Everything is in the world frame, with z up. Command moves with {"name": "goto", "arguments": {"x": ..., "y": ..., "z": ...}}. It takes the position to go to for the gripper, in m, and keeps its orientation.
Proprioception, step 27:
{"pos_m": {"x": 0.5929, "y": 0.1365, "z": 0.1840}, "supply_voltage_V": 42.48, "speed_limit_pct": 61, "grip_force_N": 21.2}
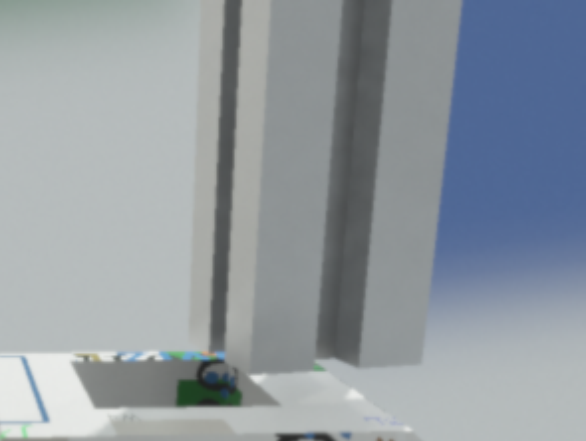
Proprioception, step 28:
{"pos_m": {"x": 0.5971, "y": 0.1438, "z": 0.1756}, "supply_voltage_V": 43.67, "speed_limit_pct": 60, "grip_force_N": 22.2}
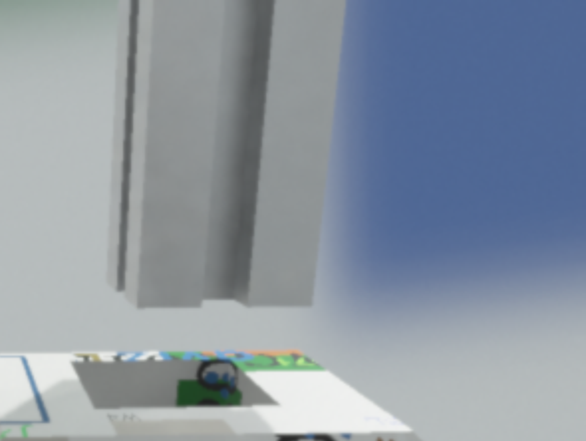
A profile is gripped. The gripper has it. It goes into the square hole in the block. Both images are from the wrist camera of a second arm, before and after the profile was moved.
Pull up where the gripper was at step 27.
{"x": 0.5929, "y": 0.1365, "z": 0.1840}
